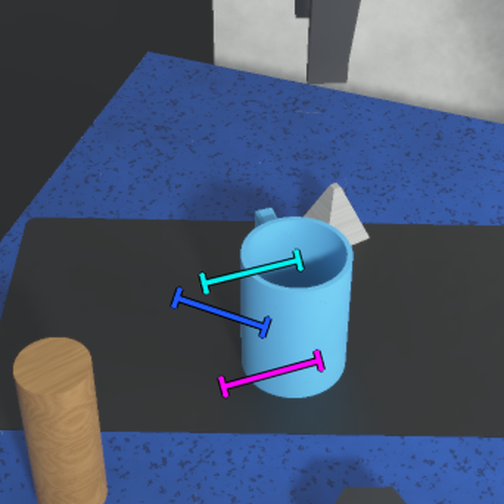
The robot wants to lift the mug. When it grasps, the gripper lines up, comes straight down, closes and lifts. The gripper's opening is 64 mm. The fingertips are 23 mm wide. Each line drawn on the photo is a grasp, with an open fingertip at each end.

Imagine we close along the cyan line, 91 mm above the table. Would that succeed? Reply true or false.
true
